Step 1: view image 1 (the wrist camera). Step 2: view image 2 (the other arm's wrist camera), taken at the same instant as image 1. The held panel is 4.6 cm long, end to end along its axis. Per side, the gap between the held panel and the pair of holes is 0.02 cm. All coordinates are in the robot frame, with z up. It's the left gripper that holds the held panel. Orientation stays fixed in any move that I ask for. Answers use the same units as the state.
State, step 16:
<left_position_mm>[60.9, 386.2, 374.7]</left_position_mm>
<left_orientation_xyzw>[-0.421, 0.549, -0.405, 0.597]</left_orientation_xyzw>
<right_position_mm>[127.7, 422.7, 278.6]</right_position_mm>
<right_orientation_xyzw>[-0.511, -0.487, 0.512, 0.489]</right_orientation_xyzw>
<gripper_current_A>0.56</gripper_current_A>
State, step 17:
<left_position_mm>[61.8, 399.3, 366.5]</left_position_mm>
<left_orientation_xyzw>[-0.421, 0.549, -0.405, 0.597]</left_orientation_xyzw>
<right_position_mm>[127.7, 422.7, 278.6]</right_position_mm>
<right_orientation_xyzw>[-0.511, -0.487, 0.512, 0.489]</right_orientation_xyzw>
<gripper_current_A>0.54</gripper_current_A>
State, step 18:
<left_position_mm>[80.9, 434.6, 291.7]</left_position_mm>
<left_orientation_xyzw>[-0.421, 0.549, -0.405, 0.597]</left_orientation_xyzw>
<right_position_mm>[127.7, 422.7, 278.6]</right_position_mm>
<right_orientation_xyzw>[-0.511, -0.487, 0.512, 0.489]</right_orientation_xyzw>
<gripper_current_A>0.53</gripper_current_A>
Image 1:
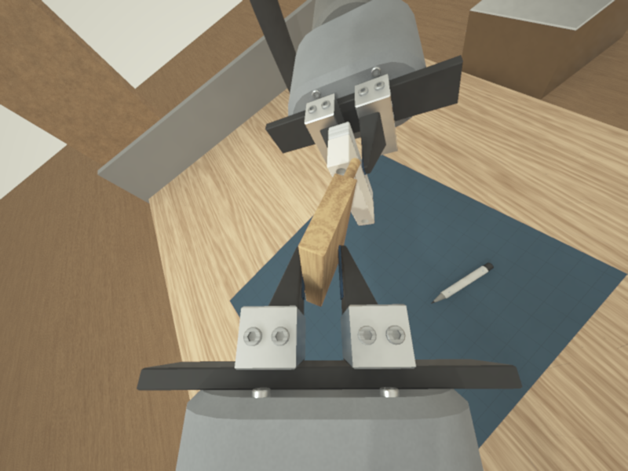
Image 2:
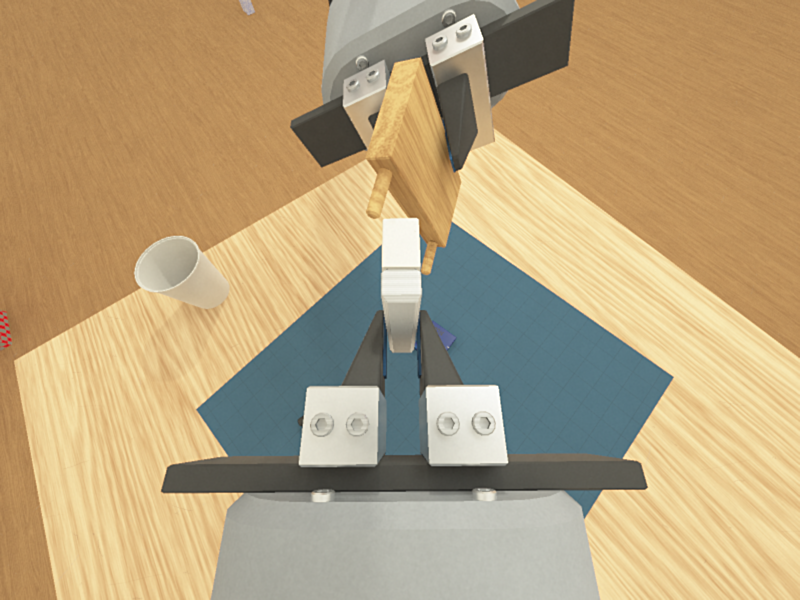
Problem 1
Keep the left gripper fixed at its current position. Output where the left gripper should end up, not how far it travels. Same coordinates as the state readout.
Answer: [80.9, 434.6, 291.7]

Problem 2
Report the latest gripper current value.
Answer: 0.53 A

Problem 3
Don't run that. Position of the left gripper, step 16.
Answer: [60.9, 386.2, 374.7]
